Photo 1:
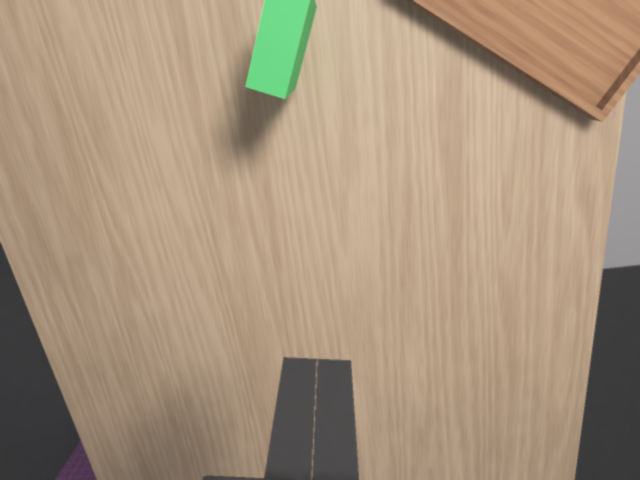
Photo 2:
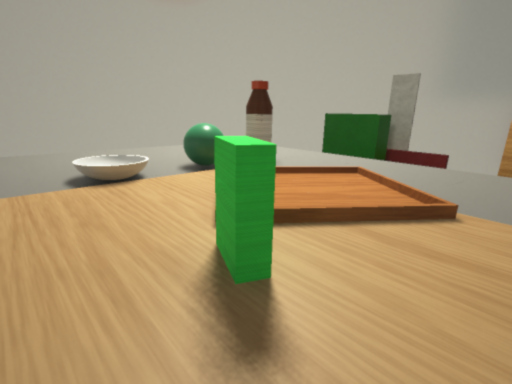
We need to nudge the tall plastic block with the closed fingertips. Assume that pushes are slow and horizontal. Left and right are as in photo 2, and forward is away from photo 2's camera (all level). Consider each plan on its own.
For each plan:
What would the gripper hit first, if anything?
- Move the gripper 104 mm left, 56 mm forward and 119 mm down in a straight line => Nothing
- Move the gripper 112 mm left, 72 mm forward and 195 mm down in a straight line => The tall plastic block
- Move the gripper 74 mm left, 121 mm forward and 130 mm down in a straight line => Nothing
